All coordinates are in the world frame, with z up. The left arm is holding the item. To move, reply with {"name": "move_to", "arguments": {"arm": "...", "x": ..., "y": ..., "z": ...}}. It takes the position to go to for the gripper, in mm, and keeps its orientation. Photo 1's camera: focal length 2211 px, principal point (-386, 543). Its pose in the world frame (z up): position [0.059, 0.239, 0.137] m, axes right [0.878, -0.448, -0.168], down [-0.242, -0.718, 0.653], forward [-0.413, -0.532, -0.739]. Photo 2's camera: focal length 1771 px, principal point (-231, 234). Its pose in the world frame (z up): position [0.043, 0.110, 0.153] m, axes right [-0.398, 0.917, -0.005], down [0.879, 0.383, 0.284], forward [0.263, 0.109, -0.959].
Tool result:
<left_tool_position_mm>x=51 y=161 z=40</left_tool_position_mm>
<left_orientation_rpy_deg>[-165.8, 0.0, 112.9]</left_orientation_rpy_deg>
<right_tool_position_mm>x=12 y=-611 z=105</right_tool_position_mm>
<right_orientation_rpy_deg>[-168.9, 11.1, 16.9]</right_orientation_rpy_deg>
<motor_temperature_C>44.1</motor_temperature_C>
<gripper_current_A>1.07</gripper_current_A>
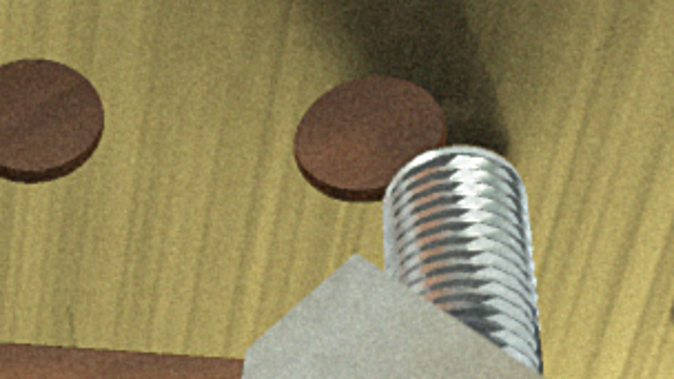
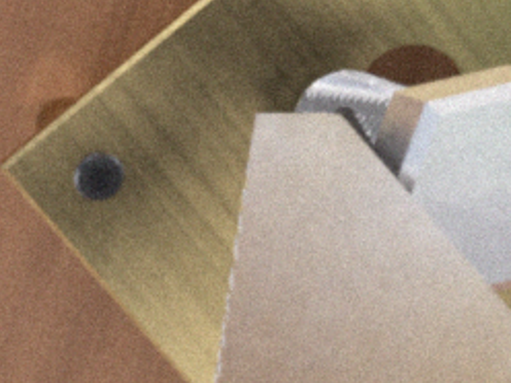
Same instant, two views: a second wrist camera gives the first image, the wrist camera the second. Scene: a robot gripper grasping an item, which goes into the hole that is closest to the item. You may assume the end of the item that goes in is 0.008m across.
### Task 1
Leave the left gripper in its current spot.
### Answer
{"name": "move_to", "arguments": {"arm": "left", "x": 51, "y": 161, "z": 40}}
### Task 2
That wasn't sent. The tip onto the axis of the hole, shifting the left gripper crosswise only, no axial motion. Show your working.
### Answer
Now at x=51 y=161 z=40
Move by x=-4 y=5 z=0
x: 51 - 4 = 47
y: 161 + 5 = 166
z: 40 + 0 = 40
Answer: {"name": "move_to", "arguments": {"arm": "left", "x": 47, "y": 166, "z": 40}}
